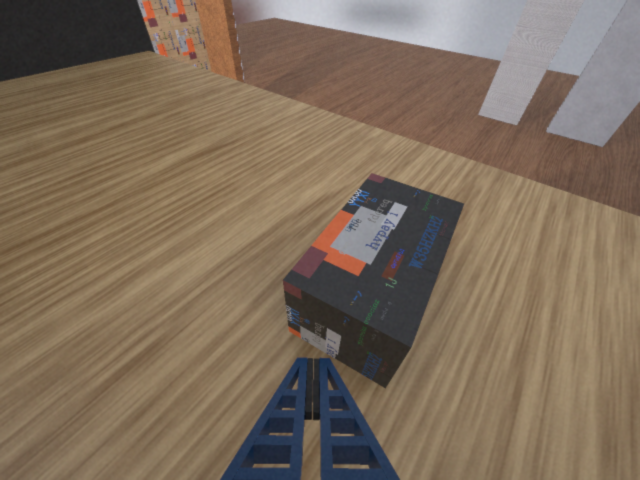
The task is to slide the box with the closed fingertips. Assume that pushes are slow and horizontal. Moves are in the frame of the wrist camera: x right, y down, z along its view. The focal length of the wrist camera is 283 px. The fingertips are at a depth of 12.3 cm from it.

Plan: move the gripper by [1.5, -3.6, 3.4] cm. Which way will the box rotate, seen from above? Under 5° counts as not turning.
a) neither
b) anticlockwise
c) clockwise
c
